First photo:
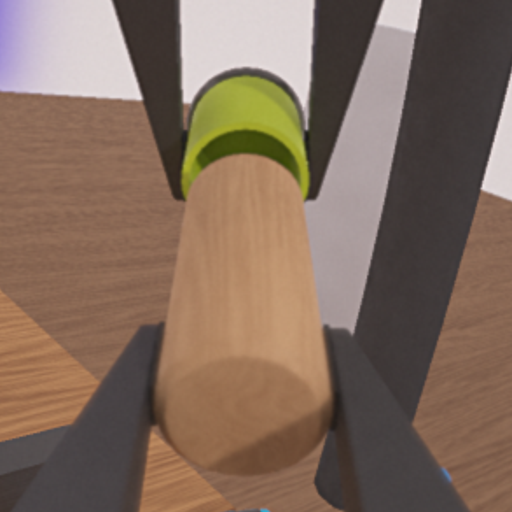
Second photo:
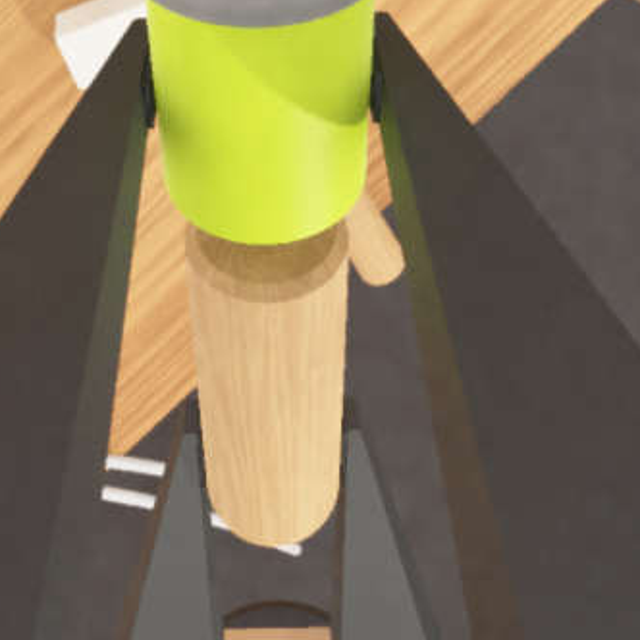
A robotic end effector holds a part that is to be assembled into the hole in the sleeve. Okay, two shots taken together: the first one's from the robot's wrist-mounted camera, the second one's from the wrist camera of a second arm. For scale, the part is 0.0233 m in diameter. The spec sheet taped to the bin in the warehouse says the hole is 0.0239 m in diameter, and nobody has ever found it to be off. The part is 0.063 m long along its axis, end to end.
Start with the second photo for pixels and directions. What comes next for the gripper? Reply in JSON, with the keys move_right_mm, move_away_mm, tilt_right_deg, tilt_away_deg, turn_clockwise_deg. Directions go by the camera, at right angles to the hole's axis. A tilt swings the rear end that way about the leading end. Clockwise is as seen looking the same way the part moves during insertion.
{"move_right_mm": 0.0, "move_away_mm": 0.0, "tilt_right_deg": 0, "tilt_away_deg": 0, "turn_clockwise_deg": 0}
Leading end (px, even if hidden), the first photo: x=244, y=205
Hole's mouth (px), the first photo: x=244, y=182
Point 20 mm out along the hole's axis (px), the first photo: x=244, y=225
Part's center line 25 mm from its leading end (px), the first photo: x=244, y=268
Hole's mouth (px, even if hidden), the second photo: x=264, y=164
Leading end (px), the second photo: x=266, y=225
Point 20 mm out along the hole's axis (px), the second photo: x=267, y=267
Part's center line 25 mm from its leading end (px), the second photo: x=269, y=339
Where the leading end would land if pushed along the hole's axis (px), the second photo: x=264, y=164
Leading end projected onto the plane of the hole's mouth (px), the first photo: x=244, y=182
